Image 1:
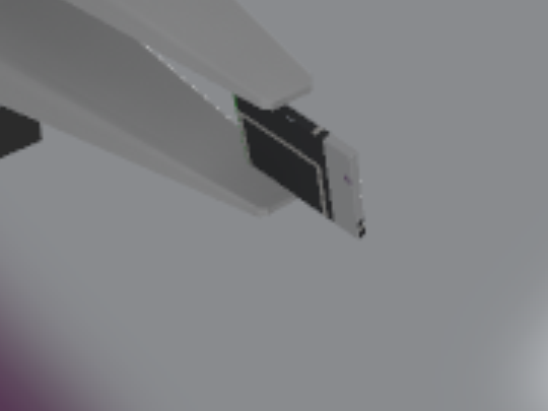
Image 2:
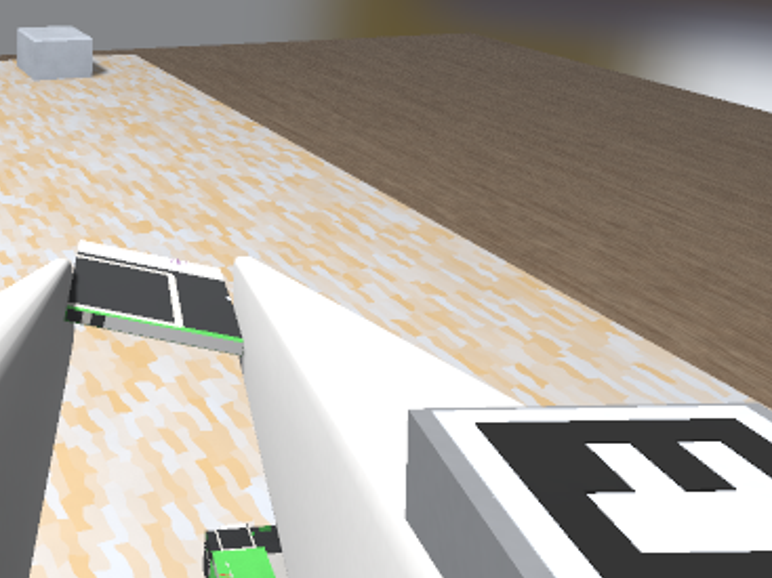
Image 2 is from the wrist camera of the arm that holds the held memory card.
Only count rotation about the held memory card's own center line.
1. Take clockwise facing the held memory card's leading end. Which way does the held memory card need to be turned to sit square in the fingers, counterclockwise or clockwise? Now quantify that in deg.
clockwise, 13°
